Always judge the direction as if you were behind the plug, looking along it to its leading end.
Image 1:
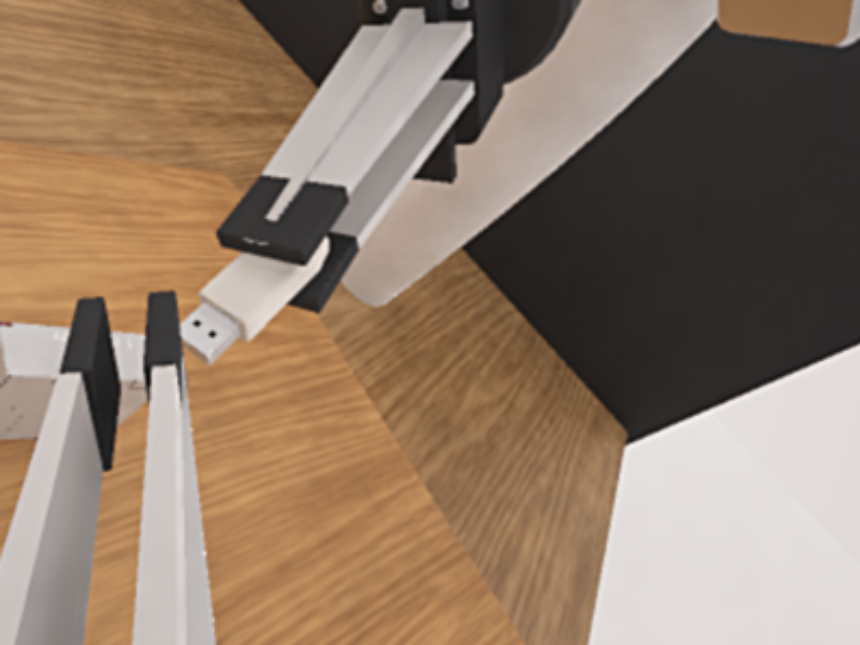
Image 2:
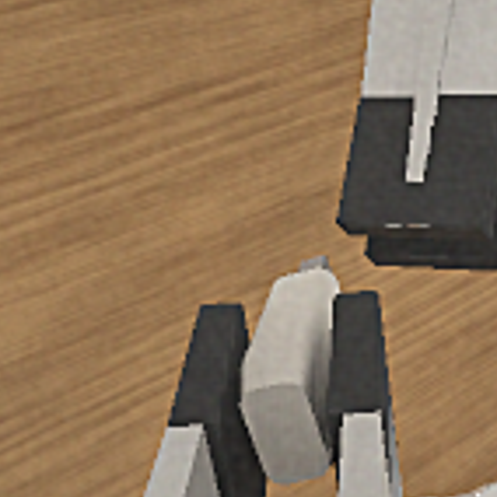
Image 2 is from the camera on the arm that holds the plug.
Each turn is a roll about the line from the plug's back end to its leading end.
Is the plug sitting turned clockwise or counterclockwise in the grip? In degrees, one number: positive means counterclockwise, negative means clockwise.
+11.0
